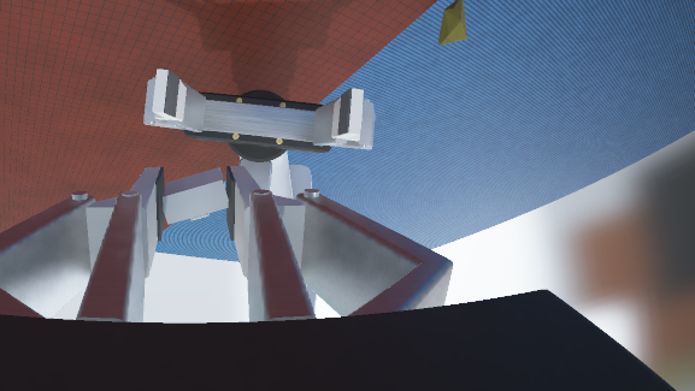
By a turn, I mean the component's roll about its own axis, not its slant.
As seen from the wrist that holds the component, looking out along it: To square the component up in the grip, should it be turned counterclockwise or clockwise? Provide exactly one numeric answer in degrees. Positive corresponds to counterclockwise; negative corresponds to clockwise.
-17

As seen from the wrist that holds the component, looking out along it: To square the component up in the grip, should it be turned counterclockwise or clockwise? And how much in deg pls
Clockwise, 17 deg

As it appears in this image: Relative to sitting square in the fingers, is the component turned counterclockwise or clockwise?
Counterclockwise
